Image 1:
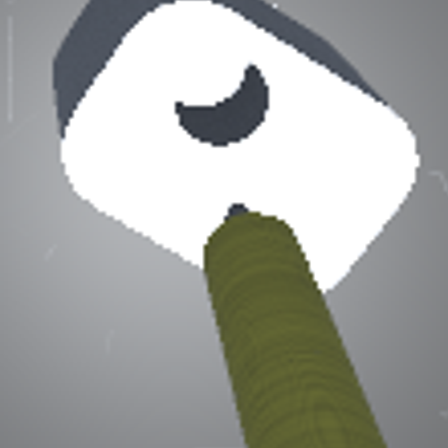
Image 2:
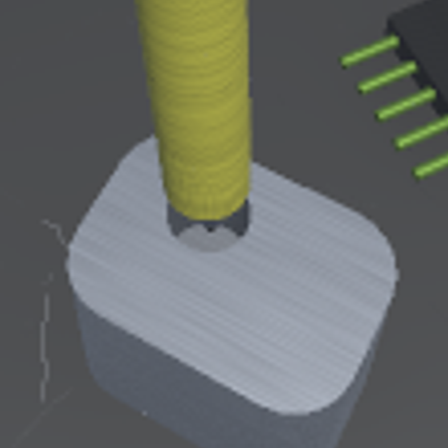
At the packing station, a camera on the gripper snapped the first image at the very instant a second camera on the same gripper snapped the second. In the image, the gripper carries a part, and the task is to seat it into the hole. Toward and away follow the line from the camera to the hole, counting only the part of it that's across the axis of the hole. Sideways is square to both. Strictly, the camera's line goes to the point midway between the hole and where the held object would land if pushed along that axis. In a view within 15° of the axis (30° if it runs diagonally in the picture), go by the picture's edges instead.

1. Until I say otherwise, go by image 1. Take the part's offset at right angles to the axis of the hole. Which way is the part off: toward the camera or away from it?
Away from the camera, 9.6 mm.

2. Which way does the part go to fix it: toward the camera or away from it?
Toward the camera, 9.6 mm.

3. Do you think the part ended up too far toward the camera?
No

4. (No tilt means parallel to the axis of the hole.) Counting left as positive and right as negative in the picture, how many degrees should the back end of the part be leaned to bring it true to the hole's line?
-2.6°

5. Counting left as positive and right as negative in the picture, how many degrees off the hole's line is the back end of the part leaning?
2.6°

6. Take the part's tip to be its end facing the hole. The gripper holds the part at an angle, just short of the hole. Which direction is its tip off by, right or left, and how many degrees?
Right, 2.6 degrees

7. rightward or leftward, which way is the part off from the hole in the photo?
leftward

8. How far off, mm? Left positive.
5.3 mm
